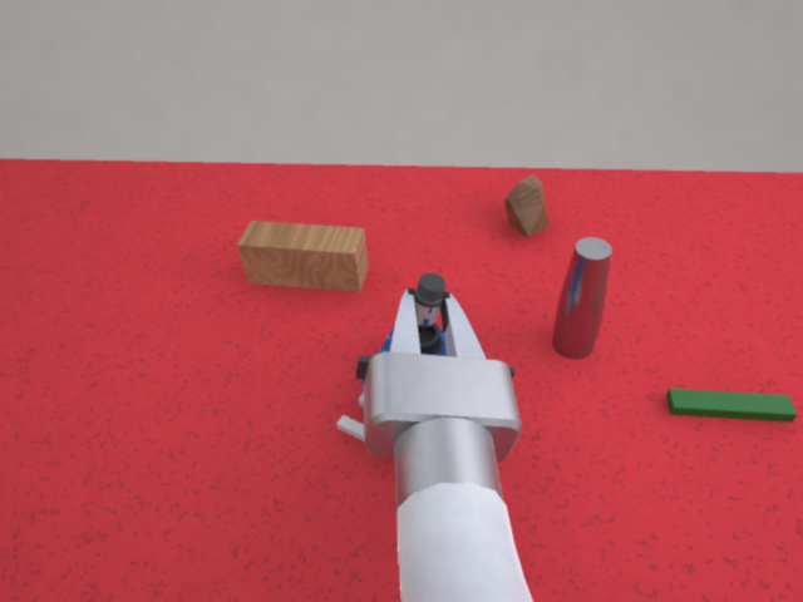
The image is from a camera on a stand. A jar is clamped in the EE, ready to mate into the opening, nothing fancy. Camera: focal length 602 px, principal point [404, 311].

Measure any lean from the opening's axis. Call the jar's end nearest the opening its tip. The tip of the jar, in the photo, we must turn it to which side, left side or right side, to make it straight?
right

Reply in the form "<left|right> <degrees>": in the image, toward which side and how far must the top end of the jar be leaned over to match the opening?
left 12.6

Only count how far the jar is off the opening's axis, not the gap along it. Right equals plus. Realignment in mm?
-2.6 mm

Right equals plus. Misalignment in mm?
2.6 mm
